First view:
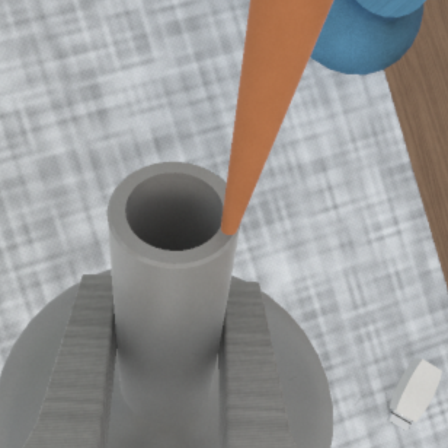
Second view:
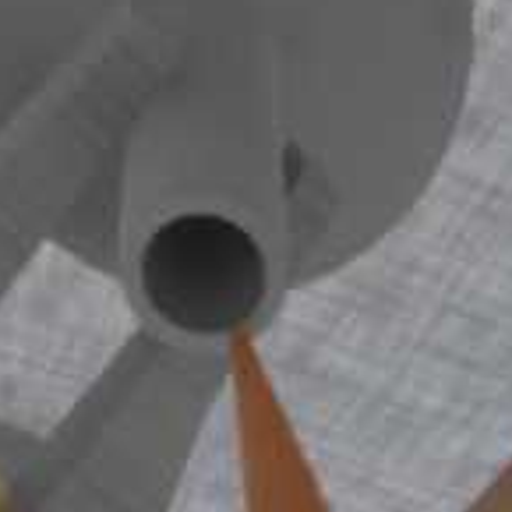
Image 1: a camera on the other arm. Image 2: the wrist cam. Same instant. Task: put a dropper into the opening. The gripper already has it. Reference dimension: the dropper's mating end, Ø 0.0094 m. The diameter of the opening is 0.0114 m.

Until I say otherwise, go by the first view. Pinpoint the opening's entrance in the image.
[174, 210]
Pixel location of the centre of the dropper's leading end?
[228, 228]
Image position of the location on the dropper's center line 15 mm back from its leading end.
[256, 127]
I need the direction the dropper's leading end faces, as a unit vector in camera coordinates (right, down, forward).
[-0.12, 0.60, 0.79]
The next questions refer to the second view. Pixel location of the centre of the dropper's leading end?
[239, 339]
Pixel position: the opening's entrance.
[204, 275]
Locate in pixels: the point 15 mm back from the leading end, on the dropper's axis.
[261, 421]
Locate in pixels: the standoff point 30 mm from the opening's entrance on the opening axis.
[203, 452]
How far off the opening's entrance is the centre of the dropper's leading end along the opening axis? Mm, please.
0.3 mm
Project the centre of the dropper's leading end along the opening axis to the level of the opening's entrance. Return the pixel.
[239, 337]
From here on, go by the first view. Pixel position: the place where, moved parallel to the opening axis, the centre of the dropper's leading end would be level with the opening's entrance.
[228, 230]
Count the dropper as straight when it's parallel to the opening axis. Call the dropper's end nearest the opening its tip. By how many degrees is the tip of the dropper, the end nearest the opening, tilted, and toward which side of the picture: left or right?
5° to the left
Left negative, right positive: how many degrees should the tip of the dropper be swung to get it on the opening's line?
5°
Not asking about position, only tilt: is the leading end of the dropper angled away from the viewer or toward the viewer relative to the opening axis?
toward
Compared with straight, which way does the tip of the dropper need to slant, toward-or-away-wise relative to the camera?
Away from the camera
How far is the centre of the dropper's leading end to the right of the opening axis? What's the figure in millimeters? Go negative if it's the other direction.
+6.4
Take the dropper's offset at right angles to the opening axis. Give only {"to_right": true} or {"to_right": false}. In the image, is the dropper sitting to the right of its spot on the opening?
{"to_right": true}
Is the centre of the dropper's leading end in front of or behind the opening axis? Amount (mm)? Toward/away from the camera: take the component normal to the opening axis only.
2.1 mm in front
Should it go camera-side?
No.
